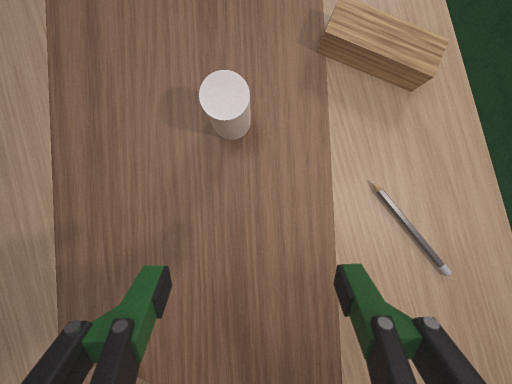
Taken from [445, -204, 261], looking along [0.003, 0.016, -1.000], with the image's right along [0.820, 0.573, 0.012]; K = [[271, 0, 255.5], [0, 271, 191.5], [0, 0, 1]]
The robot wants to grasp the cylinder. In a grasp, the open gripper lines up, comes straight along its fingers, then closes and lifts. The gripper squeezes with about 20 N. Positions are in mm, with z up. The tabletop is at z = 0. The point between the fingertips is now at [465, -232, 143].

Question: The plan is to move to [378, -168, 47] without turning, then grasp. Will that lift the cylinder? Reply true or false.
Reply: true
